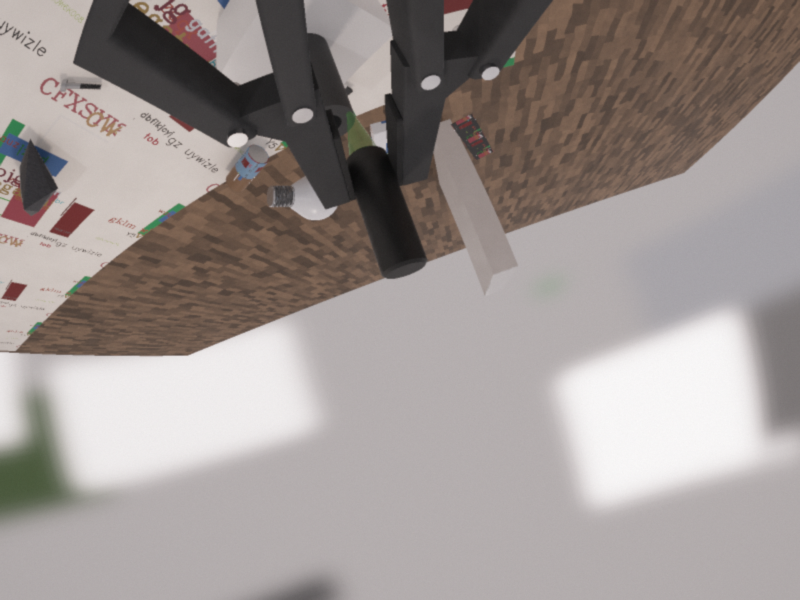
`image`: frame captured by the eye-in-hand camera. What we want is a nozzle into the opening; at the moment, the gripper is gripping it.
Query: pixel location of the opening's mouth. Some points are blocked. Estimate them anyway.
(329, 123)
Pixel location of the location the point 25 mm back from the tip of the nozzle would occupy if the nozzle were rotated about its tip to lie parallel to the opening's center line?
(367, 162)
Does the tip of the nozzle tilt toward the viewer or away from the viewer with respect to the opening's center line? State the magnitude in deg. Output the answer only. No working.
0°
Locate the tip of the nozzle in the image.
(349, 113)
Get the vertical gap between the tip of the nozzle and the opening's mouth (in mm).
18.3
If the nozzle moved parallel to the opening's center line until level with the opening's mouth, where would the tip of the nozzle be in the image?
(338, 84)
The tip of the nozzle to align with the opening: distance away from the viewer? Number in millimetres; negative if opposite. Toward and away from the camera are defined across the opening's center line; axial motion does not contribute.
23.2
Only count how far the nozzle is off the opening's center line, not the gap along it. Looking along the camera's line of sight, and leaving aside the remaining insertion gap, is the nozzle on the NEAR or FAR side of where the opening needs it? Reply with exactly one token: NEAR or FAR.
NEAR
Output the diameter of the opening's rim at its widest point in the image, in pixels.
26
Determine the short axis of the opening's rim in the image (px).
16
